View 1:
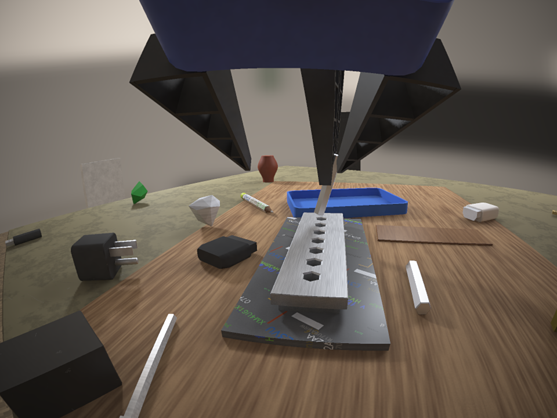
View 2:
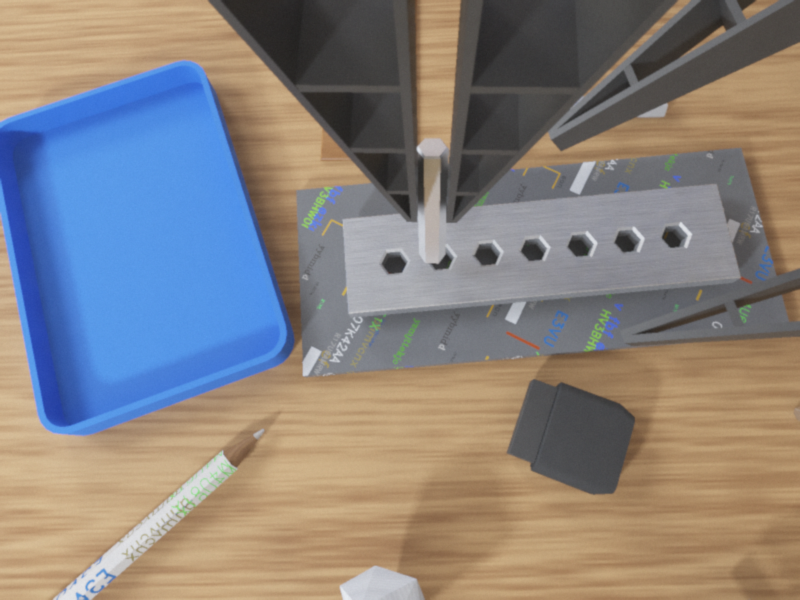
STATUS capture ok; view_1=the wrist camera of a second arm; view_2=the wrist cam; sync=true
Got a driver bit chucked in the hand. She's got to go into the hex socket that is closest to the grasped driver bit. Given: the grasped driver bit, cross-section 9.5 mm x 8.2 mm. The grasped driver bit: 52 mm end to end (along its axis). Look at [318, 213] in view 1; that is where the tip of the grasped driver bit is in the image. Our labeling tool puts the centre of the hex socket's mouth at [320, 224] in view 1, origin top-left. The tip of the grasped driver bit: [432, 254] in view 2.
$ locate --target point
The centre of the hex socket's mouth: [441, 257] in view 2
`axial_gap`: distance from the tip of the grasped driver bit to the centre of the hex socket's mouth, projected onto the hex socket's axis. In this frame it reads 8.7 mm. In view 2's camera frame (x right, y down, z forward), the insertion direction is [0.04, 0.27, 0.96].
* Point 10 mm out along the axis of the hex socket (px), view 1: [320, 213]
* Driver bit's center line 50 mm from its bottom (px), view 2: [432, 152]
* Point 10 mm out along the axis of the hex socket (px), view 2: [441, 248]
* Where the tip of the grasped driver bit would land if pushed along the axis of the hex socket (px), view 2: [431, 262]
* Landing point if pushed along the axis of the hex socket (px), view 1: [318, 223]

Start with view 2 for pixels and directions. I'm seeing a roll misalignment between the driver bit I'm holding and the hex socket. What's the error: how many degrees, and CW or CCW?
7° CW

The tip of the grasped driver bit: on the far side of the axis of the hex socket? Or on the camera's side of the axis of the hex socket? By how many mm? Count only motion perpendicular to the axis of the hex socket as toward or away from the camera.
Camera's side, 2.3 mm

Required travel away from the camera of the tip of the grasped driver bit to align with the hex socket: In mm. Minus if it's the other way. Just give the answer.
2.3

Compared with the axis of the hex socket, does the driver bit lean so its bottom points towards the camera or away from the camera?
Towards

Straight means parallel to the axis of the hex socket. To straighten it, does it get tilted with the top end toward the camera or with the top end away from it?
Top toward

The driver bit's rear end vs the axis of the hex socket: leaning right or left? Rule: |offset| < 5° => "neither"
neither

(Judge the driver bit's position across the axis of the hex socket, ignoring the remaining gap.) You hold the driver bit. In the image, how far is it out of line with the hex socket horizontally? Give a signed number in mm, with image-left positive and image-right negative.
+3.3 mm

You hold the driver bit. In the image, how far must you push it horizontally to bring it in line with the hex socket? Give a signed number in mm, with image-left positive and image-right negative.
-3.3 mm

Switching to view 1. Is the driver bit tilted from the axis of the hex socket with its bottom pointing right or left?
Left

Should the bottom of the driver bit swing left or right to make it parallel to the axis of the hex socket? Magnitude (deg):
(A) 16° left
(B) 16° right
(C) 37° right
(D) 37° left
B
